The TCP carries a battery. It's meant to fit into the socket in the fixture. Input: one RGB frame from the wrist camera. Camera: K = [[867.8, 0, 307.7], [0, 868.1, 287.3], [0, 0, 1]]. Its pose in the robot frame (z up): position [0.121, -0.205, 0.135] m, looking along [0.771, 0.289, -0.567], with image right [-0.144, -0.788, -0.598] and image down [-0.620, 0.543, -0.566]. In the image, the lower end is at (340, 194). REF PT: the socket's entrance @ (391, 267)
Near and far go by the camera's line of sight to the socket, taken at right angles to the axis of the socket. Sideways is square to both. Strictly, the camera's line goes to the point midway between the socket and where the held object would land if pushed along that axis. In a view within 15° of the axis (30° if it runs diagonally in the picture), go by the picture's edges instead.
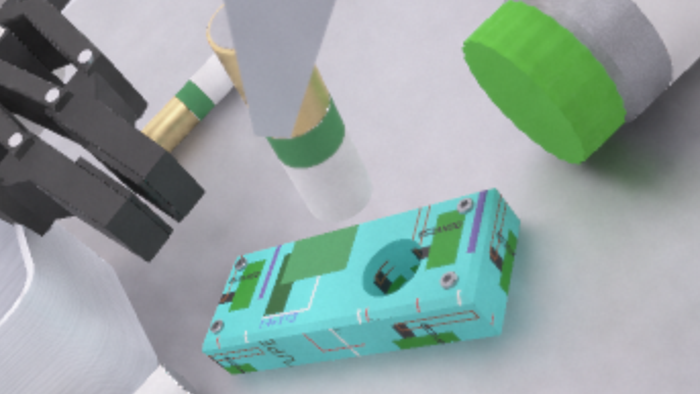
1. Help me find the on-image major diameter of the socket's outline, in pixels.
71 px
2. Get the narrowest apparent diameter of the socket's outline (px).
43 px
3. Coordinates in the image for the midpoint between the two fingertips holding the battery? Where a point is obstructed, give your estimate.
(275, 79)
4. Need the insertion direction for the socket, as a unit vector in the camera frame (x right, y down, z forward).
[0.60, 0.57, 0.57]
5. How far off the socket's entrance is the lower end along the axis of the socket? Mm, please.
24.9 mm
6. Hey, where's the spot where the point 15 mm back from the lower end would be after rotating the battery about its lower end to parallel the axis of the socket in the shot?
(296, 147)
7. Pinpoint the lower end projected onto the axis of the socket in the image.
(327, 199)
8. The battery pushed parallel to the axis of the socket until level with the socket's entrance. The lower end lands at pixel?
(403, 264)
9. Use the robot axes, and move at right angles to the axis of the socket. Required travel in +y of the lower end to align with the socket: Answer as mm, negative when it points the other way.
3.0
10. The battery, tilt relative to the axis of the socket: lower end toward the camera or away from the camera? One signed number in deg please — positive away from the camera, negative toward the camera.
19
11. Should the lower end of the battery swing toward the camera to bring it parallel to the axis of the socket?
yes
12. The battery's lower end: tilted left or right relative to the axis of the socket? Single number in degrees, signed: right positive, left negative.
-9
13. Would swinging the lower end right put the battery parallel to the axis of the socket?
yes
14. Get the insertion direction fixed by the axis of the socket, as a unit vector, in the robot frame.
[0.00, 0.00, -1.00]
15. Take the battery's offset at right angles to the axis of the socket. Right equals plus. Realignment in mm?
-2.6 mm
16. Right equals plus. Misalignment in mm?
2.6 mm
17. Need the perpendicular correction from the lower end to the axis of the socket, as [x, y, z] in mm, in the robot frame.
[1.6, 3.0, 0.0]
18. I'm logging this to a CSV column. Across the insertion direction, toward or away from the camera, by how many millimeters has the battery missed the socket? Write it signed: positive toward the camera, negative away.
2.3
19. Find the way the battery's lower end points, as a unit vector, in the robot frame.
[0.27, 0.23, -0.94]
